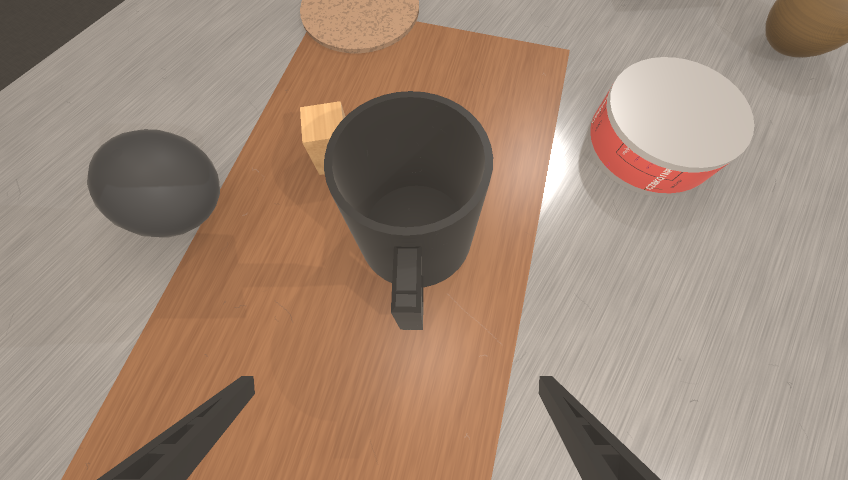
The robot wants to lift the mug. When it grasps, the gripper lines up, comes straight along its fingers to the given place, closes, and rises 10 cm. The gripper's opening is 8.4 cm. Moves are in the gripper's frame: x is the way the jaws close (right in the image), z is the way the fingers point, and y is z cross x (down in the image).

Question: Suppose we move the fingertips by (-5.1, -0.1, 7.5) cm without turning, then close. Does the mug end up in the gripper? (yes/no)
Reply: no

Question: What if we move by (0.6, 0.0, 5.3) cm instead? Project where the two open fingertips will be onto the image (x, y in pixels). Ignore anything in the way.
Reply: (324, 319) and (516, 319)

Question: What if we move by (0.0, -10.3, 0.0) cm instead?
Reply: (222, 7) and (555, 2)

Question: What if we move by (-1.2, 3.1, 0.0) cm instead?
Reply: (221, 478) and (494, 479)

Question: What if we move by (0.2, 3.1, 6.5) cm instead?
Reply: (326, 372) and (499, 371)

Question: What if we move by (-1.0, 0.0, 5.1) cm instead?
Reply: (288, 321) and (481, 320)

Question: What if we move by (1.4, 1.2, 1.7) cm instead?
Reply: (319, 390) and (562, 390)
